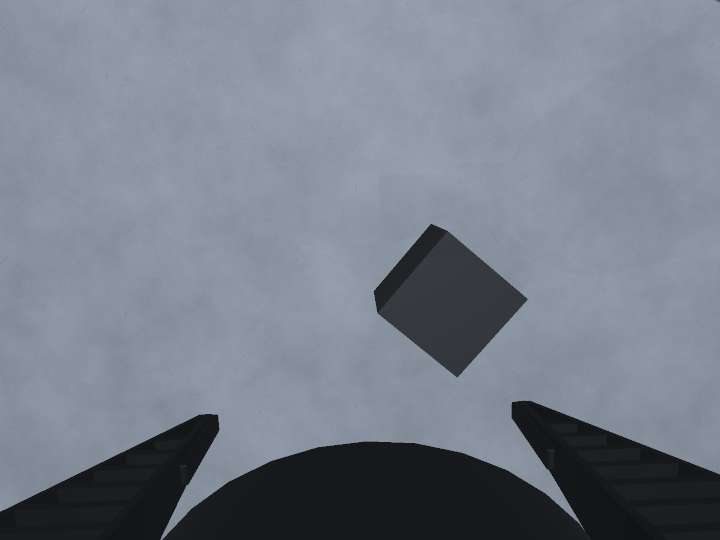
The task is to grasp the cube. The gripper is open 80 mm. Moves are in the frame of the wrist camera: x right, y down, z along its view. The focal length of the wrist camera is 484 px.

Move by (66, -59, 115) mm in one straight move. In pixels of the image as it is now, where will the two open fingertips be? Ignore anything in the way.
(414, 236) and (570, 229)

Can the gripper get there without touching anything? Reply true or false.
true

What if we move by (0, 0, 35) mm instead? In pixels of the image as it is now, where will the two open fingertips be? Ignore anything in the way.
(249, 390) and (480, 380)

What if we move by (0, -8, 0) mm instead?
(219, 391) and (511, 379)

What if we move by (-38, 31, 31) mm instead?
(133, 484) and (369, 474)

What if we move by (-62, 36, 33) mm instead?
(63, 498) and (298, 488)

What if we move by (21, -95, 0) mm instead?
(296, 74) and (588, 62)

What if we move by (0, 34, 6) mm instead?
(224, 534) and (505, 522)

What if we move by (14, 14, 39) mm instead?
(290, 428) and (516, 418)

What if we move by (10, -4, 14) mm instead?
(267, 394) and (531, 383)
